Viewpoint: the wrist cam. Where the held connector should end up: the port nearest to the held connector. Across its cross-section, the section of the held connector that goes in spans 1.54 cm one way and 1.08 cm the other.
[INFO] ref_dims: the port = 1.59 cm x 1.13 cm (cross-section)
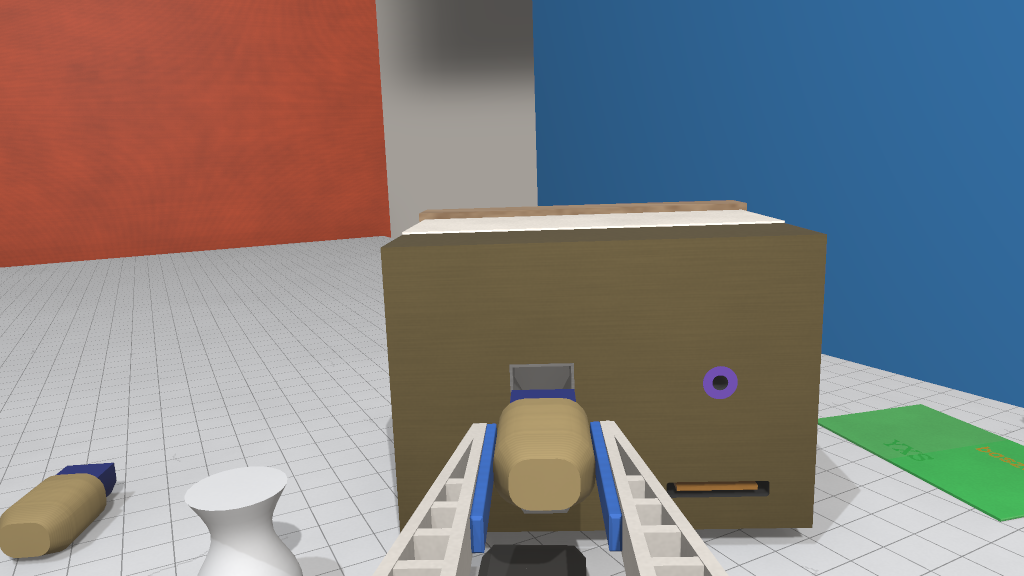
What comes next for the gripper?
It's lined up and straight, so guide it straight in.
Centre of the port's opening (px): (542, 386)
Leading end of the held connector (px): (543, 410)
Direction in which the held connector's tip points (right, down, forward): [0.04, -0.19, 0.98]
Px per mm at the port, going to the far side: 3.5
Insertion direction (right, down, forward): [0.03, -0.19, 0.98]
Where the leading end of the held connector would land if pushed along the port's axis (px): (542, 386)
